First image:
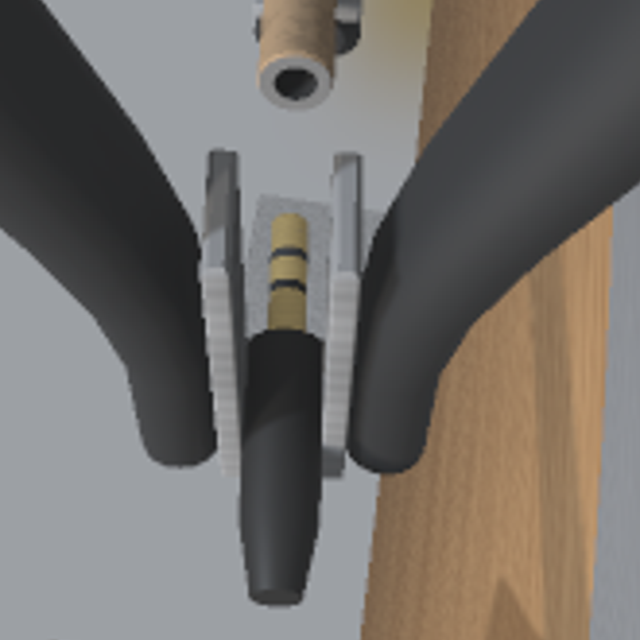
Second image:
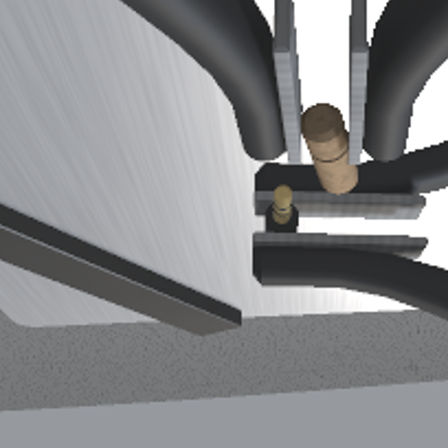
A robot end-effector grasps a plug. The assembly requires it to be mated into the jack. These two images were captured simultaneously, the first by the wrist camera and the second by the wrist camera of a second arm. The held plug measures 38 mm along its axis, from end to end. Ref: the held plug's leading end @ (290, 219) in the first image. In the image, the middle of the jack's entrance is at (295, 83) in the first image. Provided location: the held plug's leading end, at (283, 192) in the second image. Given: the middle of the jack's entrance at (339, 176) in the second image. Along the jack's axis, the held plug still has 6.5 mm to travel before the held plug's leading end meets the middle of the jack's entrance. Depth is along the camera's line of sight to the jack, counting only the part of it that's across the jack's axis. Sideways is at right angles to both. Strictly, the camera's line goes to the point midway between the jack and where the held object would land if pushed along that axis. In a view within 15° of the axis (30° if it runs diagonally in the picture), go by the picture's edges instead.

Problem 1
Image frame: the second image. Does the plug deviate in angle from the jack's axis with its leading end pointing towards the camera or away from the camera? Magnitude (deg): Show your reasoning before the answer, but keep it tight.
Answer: Leading end at (283, 192)
20 mm back along its center line: (281, 225)
If it were straight, that would be at (300, 226)
The difference has a component of 7.1 px away from the camera
At about 4.33 px/mm, that's 7.1 / 4.33 = 1.6 mm
Its tail end leans asin(1.6 / 20) = 5° that way, so its leading end points towards the camera
Answer: Towards, 5 deg
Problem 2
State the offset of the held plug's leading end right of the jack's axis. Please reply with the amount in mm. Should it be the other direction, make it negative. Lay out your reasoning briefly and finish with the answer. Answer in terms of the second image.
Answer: Leading end at (283, 192), jack at (339, 176)
Gap along the axis ≈ 6.5 mm
Pushed straight in, it lands at (276, 180)
Its miss has a component of 59.3 px left
Scale that way ≈ 5.44 px/mm
Offset = 59.3 / 5.44 = 10.9 mm
Answer: -10.9
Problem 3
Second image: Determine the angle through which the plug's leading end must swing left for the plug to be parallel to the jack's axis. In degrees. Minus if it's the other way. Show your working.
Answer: Leading end at (283, 192)
20 mm back along its center line: (281, 225)
If it were straight, that would be at (300, 226)
The difference has a component of 17.0 px left
At about 4.65 px/mm, that's 17.0 / 4.65 = 3.7 mm
Its tail end leans asin(3.7 / 20) = 11° that way, so its leading end points right
Answer: 11
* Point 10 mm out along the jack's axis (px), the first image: (291, 155)
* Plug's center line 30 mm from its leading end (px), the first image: (279, 508)
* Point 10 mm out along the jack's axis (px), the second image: (345, 195)
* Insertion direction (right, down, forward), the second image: [-0.12, -0.21, -0.97]
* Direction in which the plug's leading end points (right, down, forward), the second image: [0.08, -0.20, -0.98]
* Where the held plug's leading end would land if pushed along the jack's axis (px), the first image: (293, 172)
